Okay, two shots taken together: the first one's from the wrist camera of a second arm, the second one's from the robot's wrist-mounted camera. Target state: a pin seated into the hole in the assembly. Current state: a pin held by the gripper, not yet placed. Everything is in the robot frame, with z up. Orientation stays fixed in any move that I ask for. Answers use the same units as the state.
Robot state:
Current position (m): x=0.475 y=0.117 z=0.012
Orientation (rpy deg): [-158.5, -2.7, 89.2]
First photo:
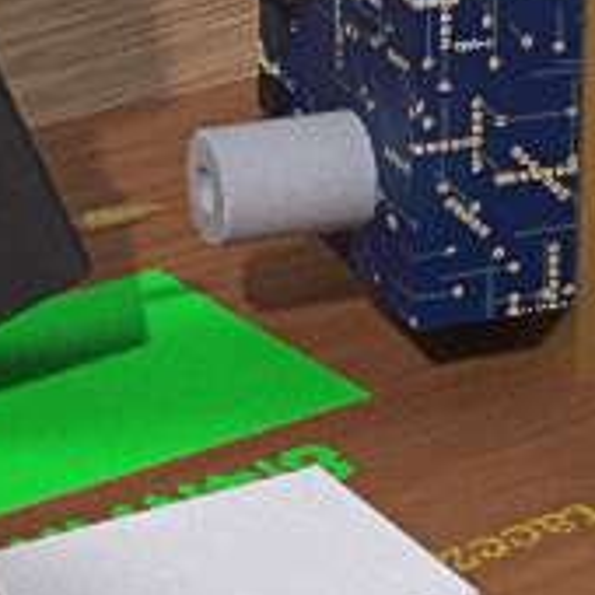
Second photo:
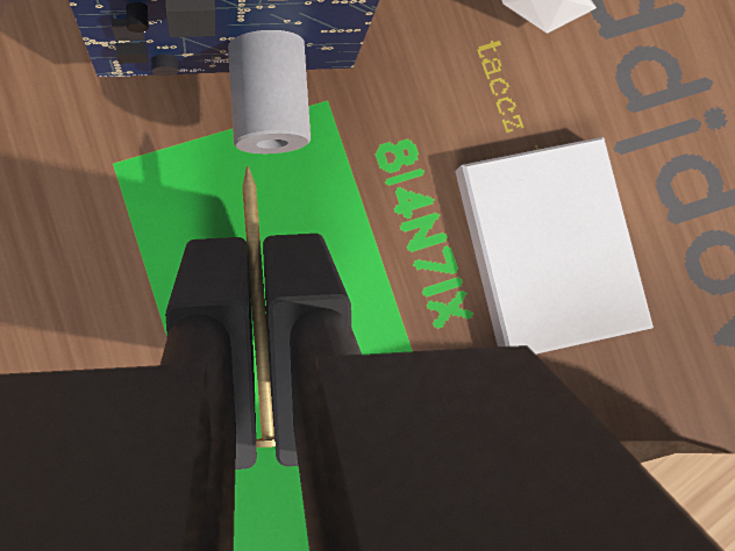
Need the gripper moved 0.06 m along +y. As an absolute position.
x=0.475 y=0.177 z=0.012
